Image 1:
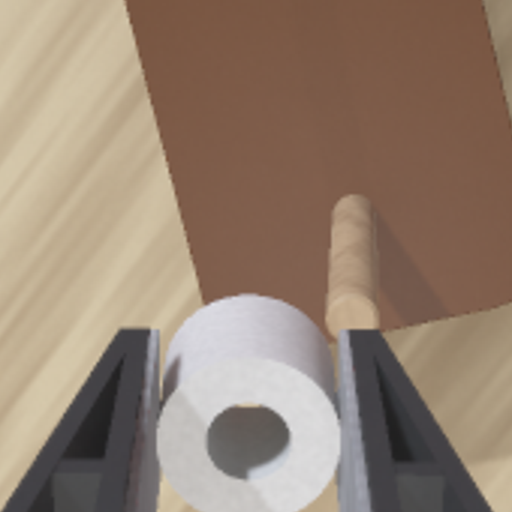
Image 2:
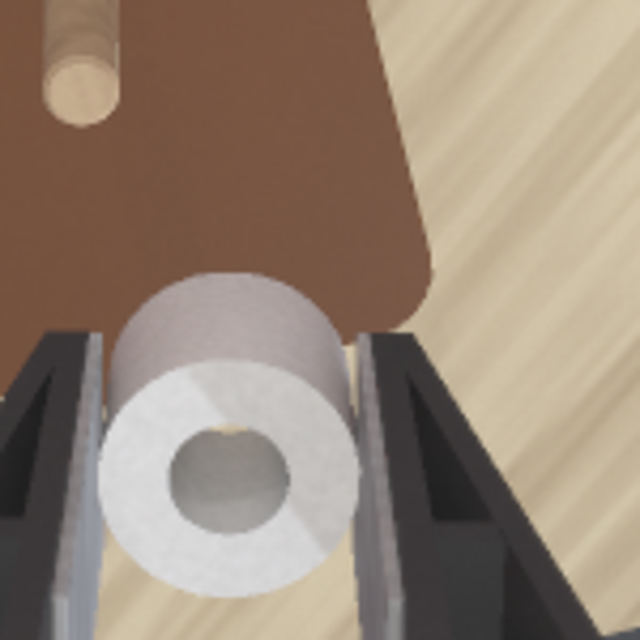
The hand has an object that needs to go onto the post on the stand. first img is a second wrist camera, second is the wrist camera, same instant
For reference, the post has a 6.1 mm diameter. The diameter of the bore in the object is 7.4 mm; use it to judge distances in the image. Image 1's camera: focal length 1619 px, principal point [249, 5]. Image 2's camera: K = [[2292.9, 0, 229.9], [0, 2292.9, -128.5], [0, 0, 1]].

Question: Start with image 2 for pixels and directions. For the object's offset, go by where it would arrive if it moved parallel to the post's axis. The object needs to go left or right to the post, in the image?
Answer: Left
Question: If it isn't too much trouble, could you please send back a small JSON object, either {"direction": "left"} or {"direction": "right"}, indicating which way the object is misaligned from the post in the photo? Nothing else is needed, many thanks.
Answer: {"direction": "right"}
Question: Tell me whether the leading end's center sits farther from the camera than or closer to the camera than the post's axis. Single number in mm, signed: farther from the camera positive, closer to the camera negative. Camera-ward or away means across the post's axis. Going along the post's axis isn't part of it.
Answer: 6.1
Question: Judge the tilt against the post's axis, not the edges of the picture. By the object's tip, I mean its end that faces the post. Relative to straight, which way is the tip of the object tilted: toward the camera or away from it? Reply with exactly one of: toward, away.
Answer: away
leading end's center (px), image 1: [249, 372]
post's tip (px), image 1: [352, 321]
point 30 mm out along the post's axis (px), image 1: [351, 423]
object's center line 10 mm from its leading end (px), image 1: [248, 424]
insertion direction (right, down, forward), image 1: [0.07, -0.13, 0.99]
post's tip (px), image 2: [81, 93]
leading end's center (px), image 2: [229, 381]
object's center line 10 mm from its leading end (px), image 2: [228, 455]
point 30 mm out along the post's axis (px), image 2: [82, 293]
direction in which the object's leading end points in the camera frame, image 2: [0.00, -0.24, 0.97]
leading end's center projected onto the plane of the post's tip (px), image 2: [203, 155]
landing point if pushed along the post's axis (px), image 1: [268, 270]
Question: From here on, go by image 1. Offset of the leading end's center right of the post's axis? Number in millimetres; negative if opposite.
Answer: -10.0
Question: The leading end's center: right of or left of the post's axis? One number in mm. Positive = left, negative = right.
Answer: 10.0
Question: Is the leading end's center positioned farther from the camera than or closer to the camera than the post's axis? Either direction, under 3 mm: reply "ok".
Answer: closer
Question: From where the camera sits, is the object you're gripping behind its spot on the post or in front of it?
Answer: In front
